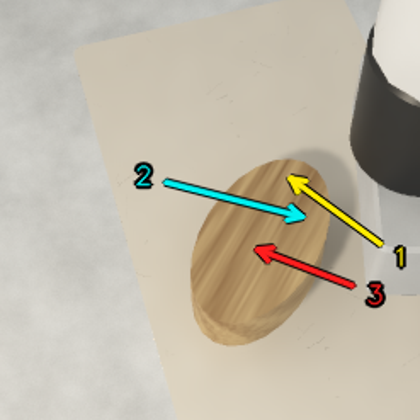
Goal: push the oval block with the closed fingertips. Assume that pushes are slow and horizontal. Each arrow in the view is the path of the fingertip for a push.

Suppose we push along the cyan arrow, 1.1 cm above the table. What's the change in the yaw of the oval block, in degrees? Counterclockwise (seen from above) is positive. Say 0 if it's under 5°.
-48
